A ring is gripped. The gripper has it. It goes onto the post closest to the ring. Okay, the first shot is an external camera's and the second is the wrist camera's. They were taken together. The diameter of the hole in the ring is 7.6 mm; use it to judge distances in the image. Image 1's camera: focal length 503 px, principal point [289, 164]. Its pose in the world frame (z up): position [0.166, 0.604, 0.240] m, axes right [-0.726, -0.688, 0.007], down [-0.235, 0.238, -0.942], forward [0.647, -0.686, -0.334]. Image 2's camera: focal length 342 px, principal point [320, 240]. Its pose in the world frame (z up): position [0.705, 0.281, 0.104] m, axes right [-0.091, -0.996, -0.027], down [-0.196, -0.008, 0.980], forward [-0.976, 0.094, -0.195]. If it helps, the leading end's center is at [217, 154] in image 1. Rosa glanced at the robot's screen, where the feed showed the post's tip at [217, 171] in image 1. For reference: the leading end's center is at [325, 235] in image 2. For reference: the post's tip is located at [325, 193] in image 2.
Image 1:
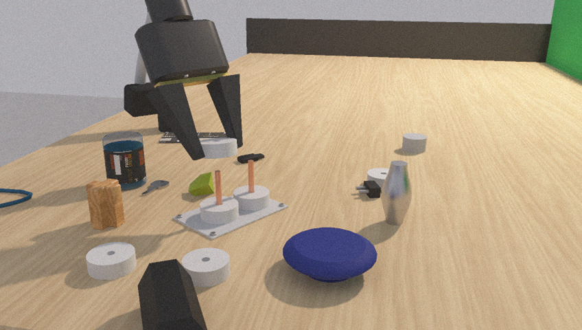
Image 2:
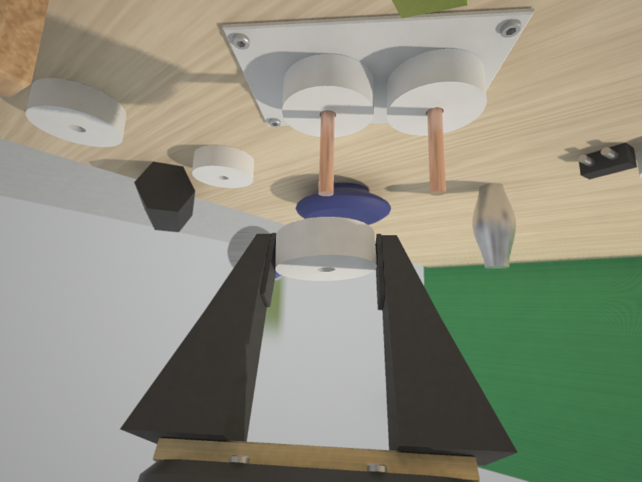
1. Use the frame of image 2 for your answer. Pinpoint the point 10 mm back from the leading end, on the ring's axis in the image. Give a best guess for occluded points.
[325, 258]

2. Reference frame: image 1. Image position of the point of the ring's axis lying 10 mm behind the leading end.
[216, 145]

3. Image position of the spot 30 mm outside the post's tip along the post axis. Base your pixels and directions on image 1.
[216, 144]

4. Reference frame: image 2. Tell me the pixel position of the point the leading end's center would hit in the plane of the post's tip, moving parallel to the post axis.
[326, 194]

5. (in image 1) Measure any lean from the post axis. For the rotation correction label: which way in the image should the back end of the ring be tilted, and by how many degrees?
Right, 2.1°

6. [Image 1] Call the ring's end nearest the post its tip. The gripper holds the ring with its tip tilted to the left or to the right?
The tip is tilted to the right.

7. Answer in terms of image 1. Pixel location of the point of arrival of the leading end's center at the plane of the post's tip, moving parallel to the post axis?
[218, 171]

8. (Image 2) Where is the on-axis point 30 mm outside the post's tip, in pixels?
[324, 262]

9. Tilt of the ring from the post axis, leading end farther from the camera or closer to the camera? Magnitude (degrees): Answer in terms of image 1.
8.3° closer
